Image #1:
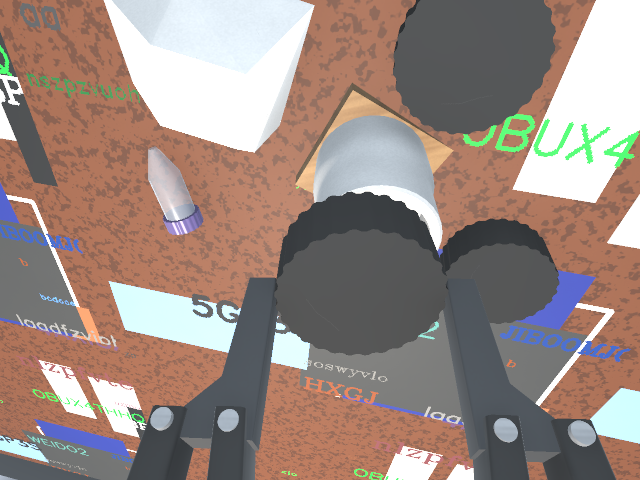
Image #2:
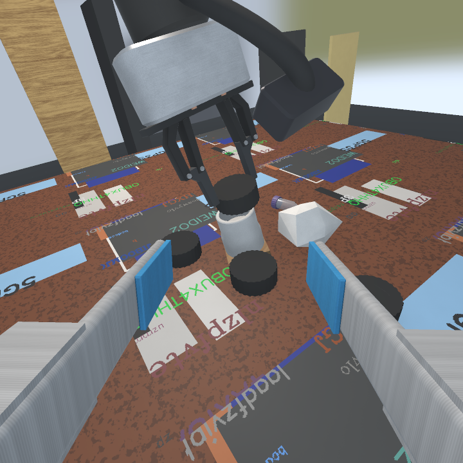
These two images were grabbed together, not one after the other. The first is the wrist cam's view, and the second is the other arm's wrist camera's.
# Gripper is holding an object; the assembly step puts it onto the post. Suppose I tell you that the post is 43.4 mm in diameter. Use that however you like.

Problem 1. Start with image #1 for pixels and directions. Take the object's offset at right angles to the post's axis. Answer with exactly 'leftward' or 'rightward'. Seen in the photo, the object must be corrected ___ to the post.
rightward
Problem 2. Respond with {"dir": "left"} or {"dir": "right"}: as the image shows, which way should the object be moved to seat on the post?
{"dir": "right"}
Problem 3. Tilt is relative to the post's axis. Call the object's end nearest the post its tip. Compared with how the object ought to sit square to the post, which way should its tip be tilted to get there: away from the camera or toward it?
Toward it
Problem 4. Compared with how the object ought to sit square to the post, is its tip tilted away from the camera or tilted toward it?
Away from the camera
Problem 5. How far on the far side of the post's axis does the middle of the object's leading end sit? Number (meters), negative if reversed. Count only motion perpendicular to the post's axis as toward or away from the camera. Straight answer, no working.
-0.0017
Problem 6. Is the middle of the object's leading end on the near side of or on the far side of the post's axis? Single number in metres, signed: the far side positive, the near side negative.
-0.0017
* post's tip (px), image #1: (376, 241)
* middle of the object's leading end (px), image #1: (356, 258)
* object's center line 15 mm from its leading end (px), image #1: (359, 290)
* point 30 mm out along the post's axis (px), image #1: (382, 311)
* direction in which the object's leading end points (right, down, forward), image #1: [0.01, -0.59, 0.81]
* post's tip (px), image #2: (234, 211)
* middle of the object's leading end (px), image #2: (237, 200)
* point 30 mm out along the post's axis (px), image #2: (227, 187)
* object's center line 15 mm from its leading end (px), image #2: (234, 189)
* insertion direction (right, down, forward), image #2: [0.26, 0.78, 0.57]
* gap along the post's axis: 0.0097 m
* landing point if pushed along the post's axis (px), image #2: (239, 208)
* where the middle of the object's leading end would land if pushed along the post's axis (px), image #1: (355, 238)
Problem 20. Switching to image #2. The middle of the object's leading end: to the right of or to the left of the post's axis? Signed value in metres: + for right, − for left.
0.0065
